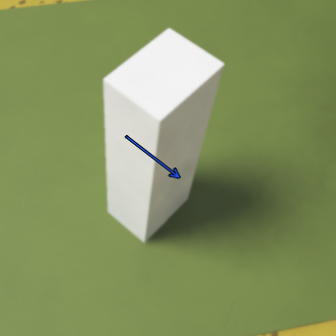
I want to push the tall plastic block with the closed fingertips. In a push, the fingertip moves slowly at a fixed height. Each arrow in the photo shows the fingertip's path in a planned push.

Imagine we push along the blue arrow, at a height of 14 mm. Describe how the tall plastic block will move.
It slides, and turns clockwise by about 55° (seen from above).
